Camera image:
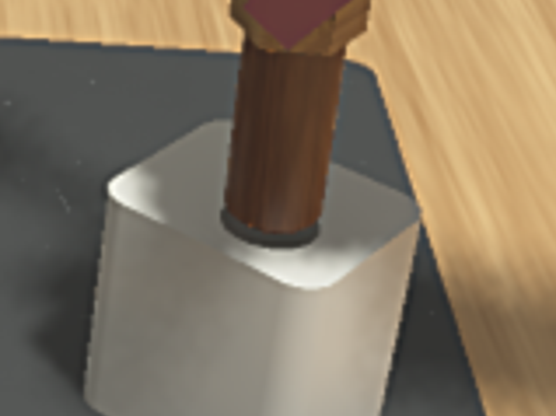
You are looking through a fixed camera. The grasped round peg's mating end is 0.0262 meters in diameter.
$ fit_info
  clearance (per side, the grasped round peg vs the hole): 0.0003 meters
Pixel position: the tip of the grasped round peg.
[271, 209]

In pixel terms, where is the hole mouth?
[269, 222]

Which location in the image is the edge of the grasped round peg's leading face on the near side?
[268, 232]

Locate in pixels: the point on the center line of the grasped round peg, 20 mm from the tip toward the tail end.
[280, 148]

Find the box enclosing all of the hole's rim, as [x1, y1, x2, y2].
[219, 195, 320, 249]

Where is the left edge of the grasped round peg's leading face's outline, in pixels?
[230, 203]

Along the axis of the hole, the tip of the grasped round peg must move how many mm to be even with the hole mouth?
4 mm

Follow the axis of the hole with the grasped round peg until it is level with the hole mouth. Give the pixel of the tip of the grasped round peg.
[269, 222]

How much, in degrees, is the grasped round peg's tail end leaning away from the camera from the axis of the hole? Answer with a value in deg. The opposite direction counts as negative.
-2

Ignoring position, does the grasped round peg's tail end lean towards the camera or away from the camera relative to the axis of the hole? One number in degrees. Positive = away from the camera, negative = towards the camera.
-2

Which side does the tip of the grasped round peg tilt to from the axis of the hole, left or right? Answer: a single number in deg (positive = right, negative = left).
2

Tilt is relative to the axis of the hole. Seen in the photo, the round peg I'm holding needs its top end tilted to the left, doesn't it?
No

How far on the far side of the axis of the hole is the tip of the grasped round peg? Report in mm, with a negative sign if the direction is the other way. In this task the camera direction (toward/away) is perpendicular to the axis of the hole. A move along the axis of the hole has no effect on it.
0
